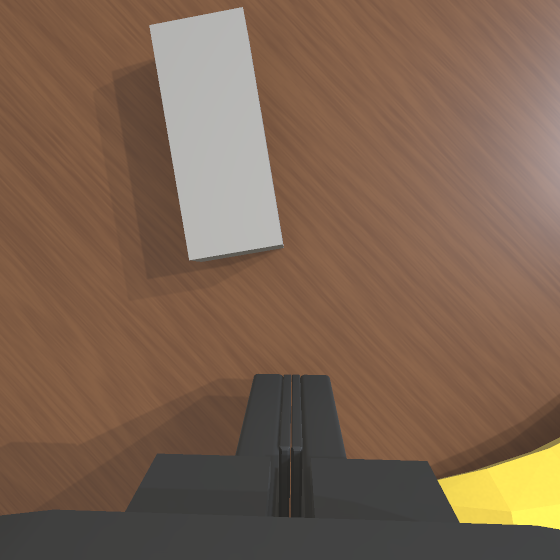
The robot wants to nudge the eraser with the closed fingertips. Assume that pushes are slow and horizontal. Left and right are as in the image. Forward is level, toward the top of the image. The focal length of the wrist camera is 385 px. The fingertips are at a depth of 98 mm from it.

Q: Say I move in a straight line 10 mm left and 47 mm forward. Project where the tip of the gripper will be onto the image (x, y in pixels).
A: (251, 222)

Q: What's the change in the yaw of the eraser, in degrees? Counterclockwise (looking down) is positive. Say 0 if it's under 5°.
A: 0

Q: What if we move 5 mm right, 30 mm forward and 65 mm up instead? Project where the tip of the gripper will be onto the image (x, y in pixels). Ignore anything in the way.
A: (350, 322)

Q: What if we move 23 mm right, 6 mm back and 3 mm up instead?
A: (386, 438)
